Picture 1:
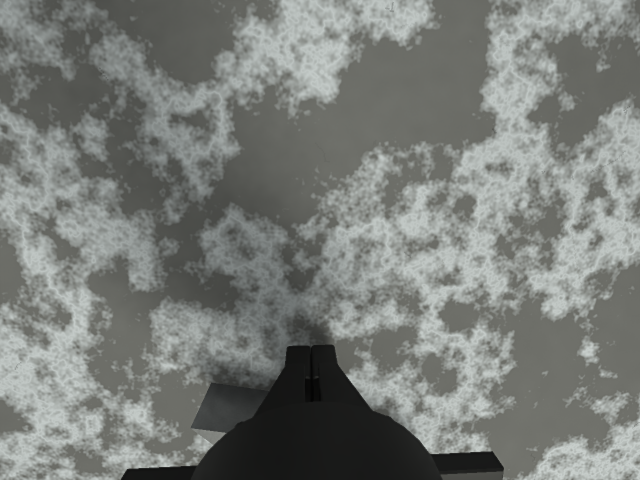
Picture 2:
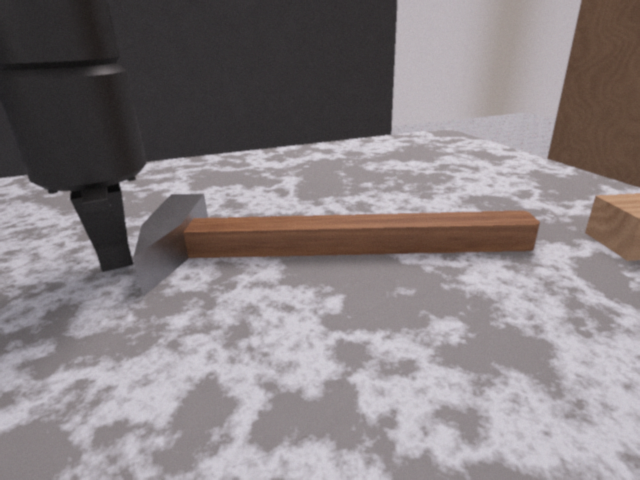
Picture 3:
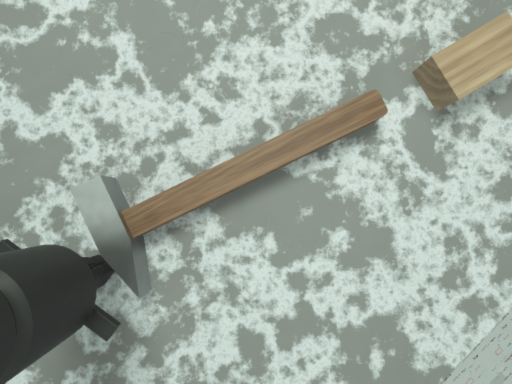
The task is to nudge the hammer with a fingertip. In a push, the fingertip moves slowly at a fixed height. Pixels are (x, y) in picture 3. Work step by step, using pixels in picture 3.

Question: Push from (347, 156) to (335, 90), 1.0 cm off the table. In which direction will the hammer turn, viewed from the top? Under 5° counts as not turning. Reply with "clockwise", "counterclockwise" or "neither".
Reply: Center of mass: (133, 218)
Looking along the push, its line passes 18.7 cm right of the center of mass.
Pushing on the right turns it counterclockwise.
Answer: counterclockwise
